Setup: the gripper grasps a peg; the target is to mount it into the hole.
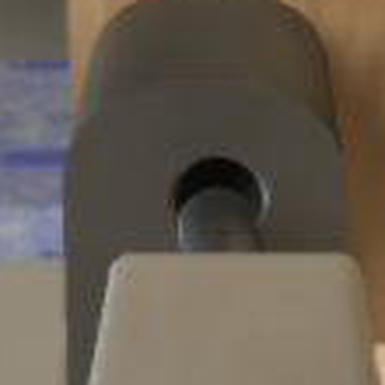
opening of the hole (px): (218, 201)
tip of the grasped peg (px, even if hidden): (216, 222)
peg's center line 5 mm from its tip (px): (220, 238)
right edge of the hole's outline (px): (262, 202)
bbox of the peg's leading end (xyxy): [186, 194, 245, 251]
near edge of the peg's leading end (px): (216, 194)
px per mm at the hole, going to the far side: 10.5
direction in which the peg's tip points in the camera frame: [-0.08, -0.22, 0.97]
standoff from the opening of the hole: 5.6 mm
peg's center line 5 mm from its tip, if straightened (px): (215, 243)
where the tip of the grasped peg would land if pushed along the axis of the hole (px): (216, 201)
